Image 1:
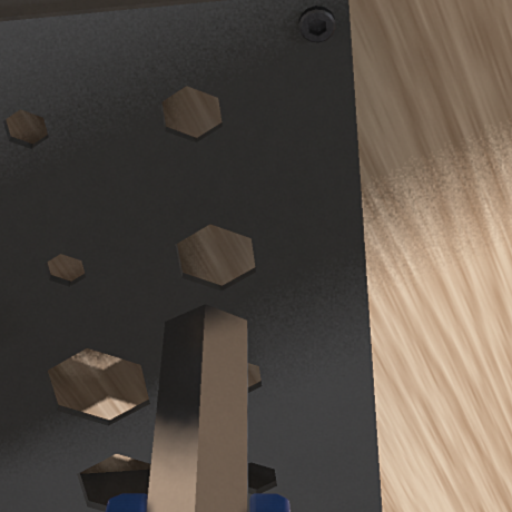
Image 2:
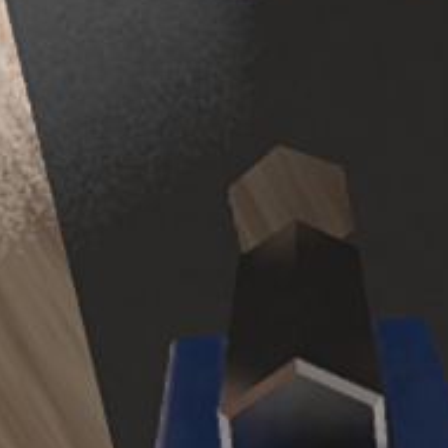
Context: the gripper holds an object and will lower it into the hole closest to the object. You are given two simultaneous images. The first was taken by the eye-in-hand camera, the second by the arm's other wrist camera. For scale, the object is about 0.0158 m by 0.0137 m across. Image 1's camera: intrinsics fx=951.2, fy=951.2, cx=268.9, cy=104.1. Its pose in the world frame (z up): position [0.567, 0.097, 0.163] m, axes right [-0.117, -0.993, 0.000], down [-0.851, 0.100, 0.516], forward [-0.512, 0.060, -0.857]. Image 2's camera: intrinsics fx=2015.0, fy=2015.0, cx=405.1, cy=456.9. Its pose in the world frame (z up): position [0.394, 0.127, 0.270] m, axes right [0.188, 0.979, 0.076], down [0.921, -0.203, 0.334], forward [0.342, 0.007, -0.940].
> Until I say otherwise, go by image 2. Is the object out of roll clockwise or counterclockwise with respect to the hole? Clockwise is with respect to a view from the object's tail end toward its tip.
Clockwise

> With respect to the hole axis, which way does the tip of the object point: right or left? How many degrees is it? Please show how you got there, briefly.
Tip at (301, 285)
50 mm back along its center line: (303, 399)
If it were straight, that would be at (316, 423)
The difference has a component of 12.2 px left
At about 10.98 px/mm, that's 12.2 / 10.98 = 1.1 mm
Its tail end leans asin(1.1 / 50) = 1° that way, so its tip points right
Answer: Right, 1°

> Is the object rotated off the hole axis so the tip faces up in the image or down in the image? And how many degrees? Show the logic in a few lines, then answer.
Tip at (301, 285)
50 mm back along its center line: (303, 399)
If it were straight, that would be at (316, 423)
The difference has a component of 24.1 px up in the image
At about 10.42 px/mm, that's 24.1 / 10.42 = 2.3 mm
Its tail end leans asin(2.3 / 50) = 3° that way, so its tip points down in the image
Answer: Down, 3°

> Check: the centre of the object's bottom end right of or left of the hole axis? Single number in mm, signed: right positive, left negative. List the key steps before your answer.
Tip at (301, 285), hole at (291, 210)
Gap along the axis ≈ 23.6 mm
Pushed straight in, it lands at (296, 237)
Its miss has a component of 4.2 px right
Scale that way ≈ 7.99 px/mm
Offset = 4.2 / 7.99 = 0.5 mm
Answer: 0.5

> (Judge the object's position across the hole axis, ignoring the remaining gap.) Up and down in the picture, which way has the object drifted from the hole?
Down

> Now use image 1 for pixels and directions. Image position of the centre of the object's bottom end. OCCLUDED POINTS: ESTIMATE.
(207, 333)

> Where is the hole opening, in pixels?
(216, 258)

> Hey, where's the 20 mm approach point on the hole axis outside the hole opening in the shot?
(210, 333)

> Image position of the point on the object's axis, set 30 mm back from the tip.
(199, 491)

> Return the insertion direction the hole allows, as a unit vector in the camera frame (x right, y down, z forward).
[0.00, -0.52, 0.86]

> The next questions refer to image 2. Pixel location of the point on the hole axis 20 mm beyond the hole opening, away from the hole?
(295, 248)

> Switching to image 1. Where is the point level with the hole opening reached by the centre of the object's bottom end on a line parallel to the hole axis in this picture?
(214, 244)
